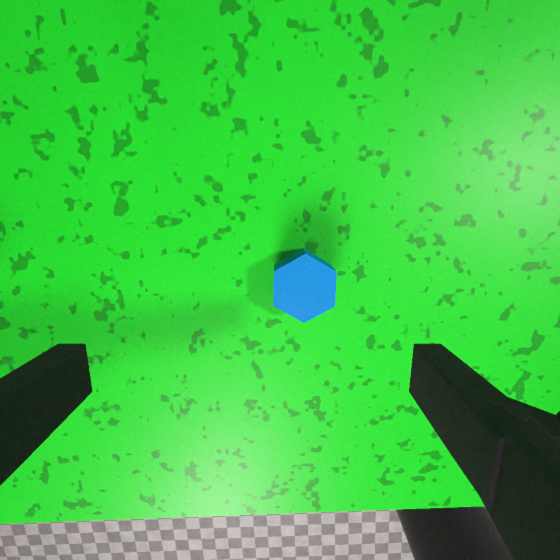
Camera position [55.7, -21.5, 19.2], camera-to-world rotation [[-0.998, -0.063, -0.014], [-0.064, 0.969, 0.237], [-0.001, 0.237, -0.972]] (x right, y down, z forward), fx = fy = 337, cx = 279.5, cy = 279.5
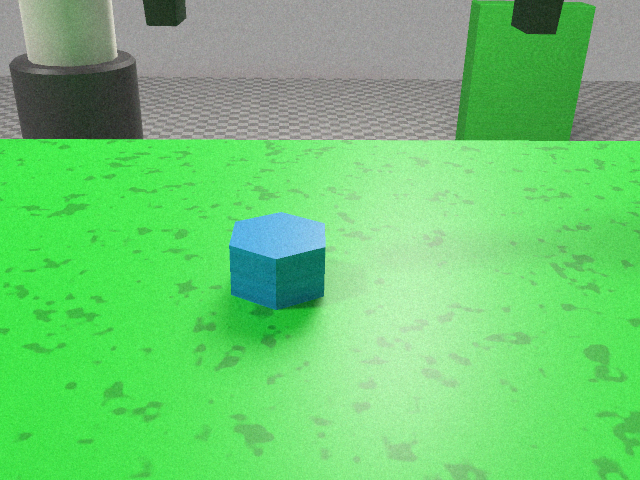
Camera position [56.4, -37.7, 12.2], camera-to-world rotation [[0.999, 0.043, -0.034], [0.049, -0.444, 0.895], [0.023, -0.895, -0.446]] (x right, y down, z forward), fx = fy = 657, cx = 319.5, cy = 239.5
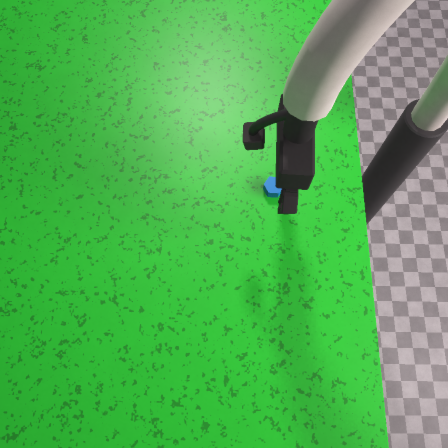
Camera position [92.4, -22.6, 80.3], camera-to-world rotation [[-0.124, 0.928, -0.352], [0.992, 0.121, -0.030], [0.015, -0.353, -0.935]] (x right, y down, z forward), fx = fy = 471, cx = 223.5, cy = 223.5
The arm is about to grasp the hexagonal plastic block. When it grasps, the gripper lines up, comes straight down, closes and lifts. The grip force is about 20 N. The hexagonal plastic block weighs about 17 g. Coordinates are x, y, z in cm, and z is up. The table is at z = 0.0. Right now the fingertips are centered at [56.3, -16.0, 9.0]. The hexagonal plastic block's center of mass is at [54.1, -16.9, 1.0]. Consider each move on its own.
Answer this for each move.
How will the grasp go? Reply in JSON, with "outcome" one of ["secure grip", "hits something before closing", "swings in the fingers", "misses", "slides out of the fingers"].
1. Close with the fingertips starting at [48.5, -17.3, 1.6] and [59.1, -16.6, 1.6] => {"outcome": "secure grip"}
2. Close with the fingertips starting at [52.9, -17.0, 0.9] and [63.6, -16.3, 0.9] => {"outcome": "hits something before closing"}
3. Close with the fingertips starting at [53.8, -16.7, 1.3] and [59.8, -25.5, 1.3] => {"outcome": "hits something before closing"}
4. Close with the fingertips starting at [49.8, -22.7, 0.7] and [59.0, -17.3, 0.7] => {"outcome": "misses"}
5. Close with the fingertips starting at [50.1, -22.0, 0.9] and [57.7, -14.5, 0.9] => {"outcome": "secure grip"}
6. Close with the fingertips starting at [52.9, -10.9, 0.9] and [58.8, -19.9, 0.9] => {"outcome": "slides out of the fingers"}
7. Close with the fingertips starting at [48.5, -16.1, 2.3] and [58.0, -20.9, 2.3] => {"outcome": "misses"}
